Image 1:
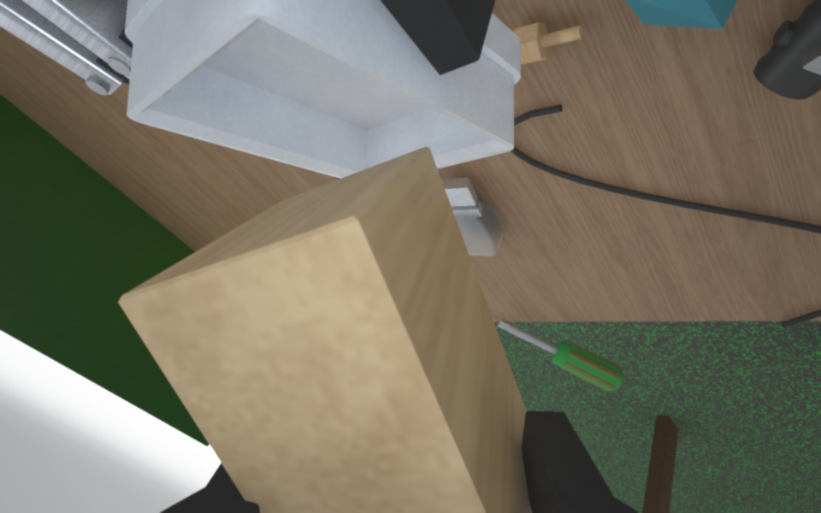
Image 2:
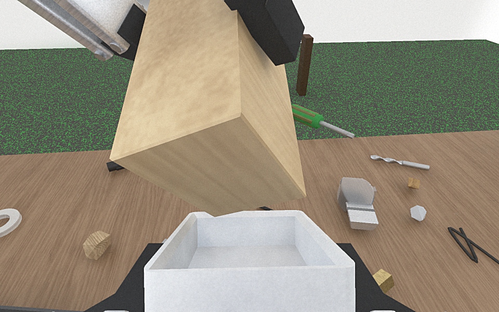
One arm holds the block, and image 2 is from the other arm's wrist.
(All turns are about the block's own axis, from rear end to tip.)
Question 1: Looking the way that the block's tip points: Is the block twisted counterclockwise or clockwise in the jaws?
counterclockwise
